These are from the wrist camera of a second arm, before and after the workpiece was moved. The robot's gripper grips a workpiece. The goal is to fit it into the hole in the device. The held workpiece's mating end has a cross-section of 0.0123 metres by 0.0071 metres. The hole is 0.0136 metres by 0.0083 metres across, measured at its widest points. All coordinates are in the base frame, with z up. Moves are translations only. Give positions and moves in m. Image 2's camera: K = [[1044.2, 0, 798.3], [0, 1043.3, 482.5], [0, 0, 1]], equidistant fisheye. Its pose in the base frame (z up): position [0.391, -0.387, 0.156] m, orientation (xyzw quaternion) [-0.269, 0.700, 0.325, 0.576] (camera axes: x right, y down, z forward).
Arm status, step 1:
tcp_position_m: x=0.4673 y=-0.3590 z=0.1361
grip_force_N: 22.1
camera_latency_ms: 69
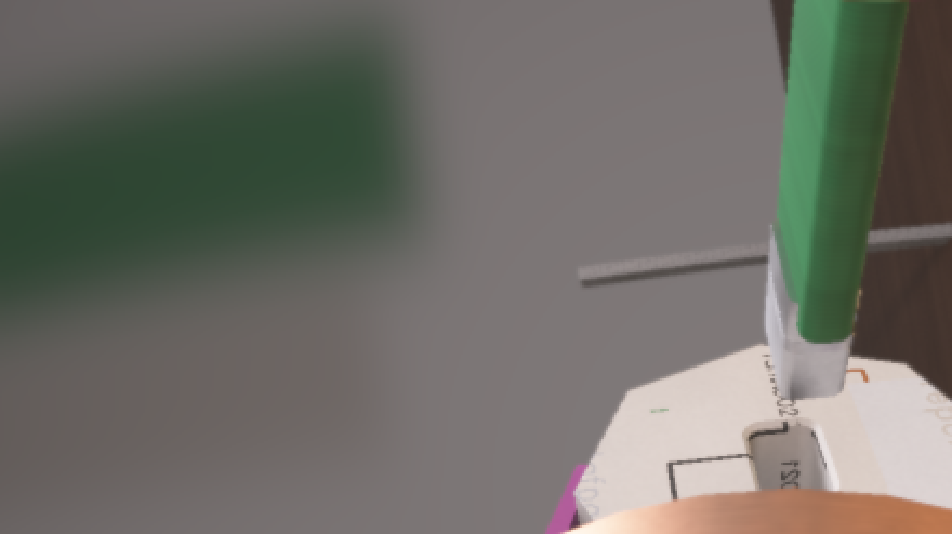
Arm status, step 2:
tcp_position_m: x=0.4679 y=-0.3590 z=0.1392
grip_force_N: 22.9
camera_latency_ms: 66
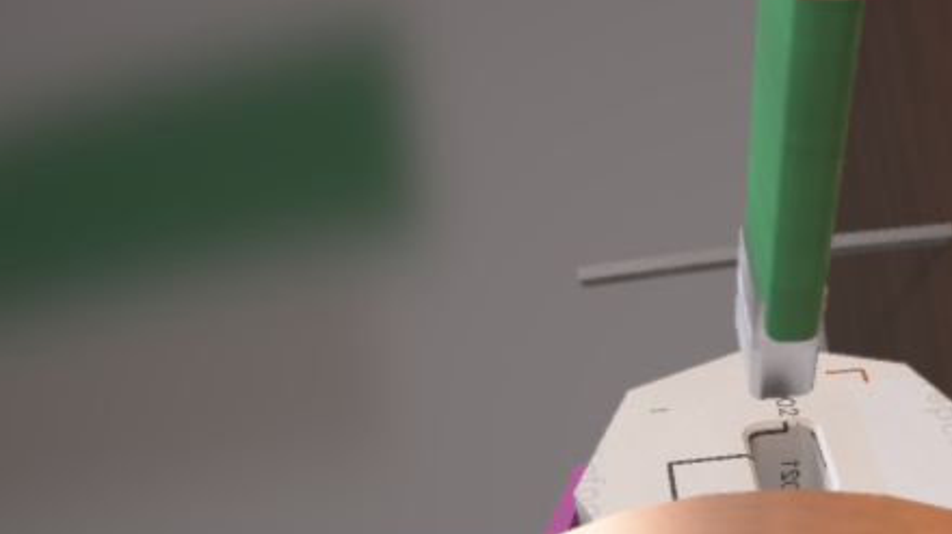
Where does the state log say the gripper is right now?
x=0.4679 y=-0.3590 z=0.1392

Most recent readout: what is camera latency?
66 ms

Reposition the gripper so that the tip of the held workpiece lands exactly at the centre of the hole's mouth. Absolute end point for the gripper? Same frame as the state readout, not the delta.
x=0.4637 y=-0.3465 z=0.1383

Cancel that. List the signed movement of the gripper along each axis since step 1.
x=0.0006 y=0.0000 z=0.0031
